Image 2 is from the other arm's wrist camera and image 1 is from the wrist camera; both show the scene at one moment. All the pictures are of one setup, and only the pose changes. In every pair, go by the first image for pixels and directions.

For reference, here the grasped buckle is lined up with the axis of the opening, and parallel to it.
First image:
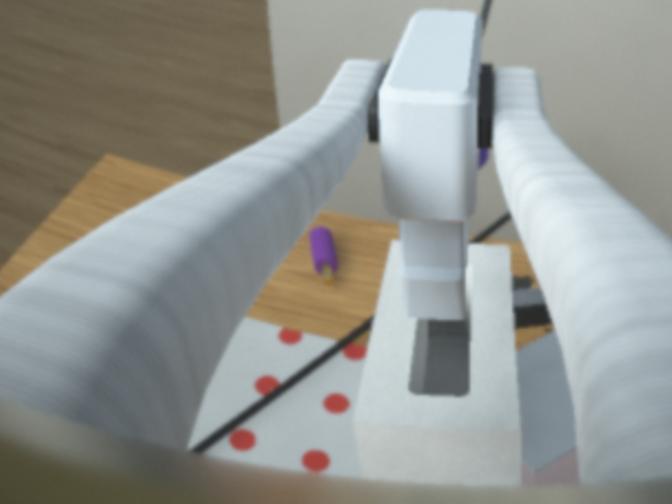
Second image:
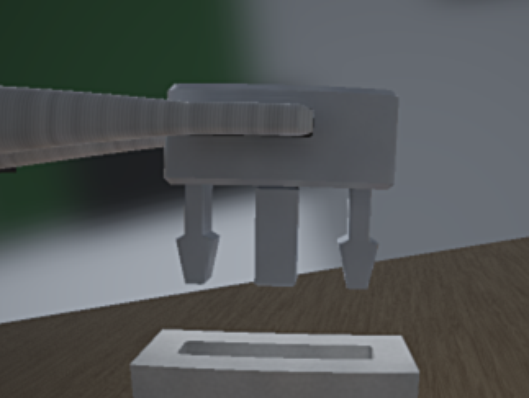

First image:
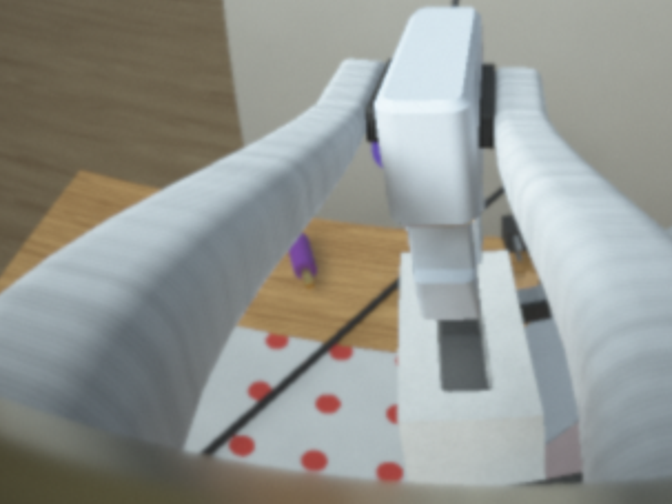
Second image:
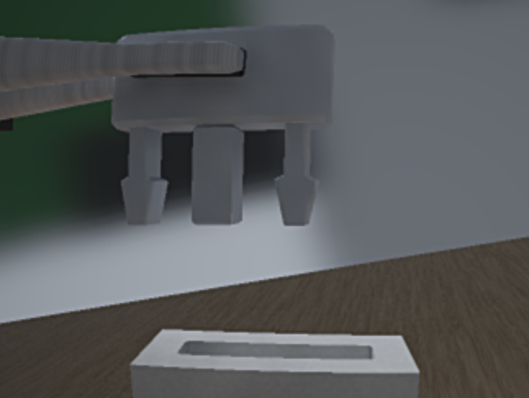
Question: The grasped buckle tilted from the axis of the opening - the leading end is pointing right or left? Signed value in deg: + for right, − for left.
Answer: +3.0

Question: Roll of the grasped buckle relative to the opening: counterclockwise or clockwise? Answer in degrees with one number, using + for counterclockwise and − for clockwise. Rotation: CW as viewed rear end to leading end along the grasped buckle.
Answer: -5.4

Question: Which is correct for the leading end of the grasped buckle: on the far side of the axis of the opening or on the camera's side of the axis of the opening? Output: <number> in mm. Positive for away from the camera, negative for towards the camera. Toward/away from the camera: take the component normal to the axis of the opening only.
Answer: -10.1

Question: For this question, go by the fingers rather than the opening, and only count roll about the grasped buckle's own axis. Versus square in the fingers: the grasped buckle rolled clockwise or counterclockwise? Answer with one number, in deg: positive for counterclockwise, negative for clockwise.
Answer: -0.6

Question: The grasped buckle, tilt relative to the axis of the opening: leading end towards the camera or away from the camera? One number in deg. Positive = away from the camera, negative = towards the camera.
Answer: +1.4

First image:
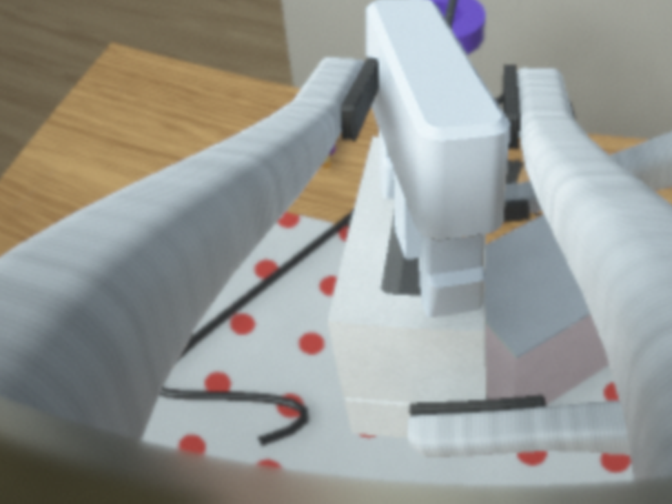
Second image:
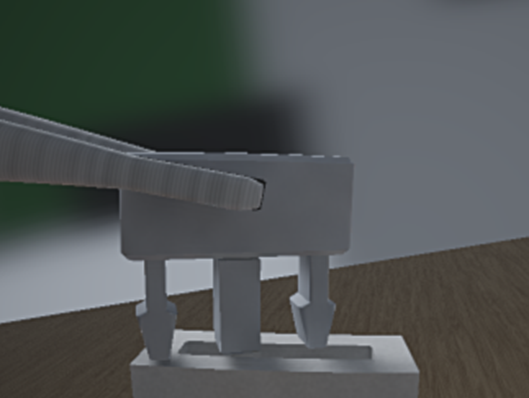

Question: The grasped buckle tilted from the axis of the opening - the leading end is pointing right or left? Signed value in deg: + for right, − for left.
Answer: -2.2

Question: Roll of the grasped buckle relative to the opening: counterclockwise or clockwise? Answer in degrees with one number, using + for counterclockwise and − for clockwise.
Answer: +18.5

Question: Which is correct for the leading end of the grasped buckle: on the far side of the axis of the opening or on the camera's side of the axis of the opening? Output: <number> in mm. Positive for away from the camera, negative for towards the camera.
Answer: -6.8

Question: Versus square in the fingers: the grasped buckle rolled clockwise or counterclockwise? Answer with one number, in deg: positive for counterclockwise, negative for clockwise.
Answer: +18.5

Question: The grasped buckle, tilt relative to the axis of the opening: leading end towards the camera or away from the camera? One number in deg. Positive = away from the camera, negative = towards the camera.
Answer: -0.1

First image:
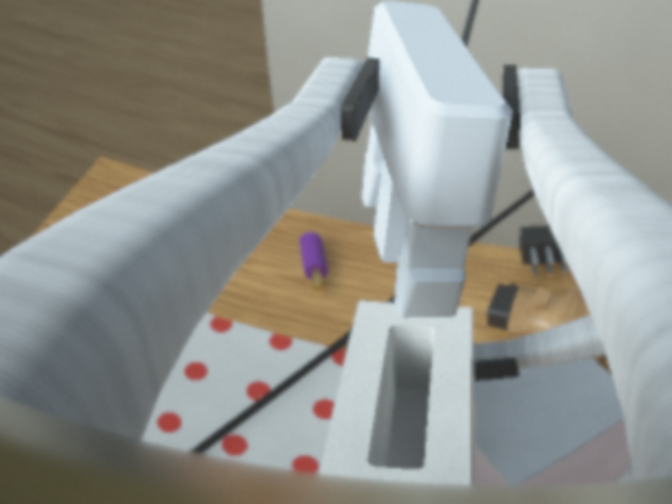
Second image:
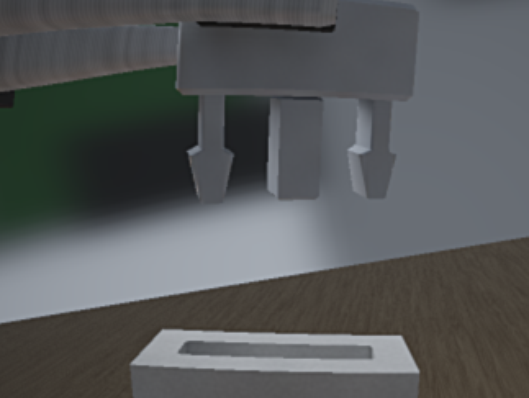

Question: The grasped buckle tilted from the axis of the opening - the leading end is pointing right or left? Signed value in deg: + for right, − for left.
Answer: -8.5

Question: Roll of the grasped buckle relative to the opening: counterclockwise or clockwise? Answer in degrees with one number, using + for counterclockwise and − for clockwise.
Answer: +17.3

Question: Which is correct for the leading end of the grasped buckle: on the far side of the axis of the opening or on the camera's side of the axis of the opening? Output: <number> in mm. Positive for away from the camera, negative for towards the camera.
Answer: +2.2

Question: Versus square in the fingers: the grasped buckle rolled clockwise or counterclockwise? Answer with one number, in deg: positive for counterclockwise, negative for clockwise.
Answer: +17.4
